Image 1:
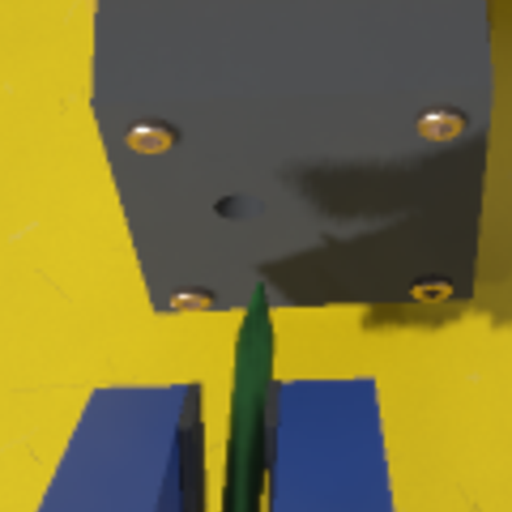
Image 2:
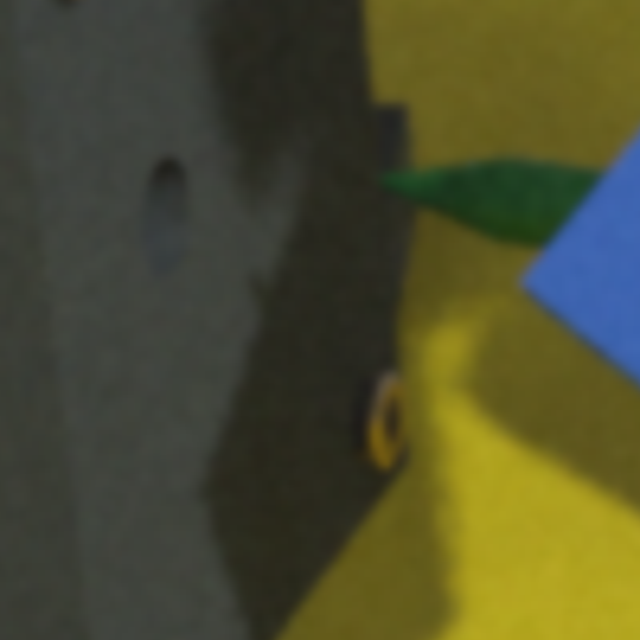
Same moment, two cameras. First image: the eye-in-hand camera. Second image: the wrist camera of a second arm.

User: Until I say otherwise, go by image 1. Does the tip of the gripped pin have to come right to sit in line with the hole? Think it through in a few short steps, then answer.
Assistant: Tip at (260, 283), hole at (240, 207)
Gap along the axis ≈ 10.8 mm
Pushed straight in, it lands at (259, 199)
Its miss has a component of 19.3 px right
Scale that way ≈ 8.67 px/mm
Offset = 19.3 / 8.67 = 2.2 mm
=> No

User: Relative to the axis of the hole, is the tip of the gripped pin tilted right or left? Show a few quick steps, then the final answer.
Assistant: Tip at (260, 283)
20 mm back along its center line: (246, 456)
If it were straight, that would be at (262, 453)
The difference has a component of 16.2 px left
At about 9.48 px/mm, that's 16.2 / 9.48 = 1.7 mm
Its back end leans asin(1.7 / 20) = 5° that way, so its tip points right
=> Right

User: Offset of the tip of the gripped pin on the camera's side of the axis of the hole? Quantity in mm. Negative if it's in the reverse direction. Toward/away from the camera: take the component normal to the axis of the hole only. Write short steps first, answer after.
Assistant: Image 1: tip at (260, 283), hole at (240, 207)
Image 2: tip at (383, 181), hole at (165, 217)
Let g be the gap along the axis, d the offset away from image 1's camera, and s the offset to the right in image 1
s ≈ 2.2 mm
In image 1 it looks 8.5 mm out along the axis: 0.87 g + 0.48 d = 8.5
In image 2 it looks -2.6 mm across the axis (down is positive): 0.93 d - 0.37 s = -2.6
Solving: g = 10.8 mm, d = -1.9 mm
=> 1.9

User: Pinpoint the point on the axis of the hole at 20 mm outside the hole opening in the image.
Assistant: (240, 366)

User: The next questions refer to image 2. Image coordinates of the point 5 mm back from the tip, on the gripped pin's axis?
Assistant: (477, 195)

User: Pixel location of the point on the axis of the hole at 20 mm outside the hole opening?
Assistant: (551, 247)

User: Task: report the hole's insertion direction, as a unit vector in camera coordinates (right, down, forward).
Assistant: [-0.91, -0.02, 0.41]

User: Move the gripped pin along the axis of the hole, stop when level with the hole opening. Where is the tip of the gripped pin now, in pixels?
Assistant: (180, 166)

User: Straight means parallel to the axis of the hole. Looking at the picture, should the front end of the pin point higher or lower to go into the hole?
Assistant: lower
